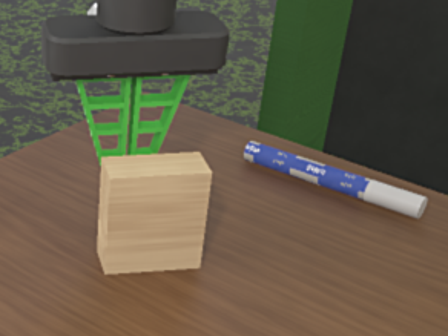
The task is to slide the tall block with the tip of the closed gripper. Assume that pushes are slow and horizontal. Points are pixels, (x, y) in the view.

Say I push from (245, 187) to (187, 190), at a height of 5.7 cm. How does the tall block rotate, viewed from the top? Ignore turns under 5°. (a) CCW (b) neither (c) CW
c
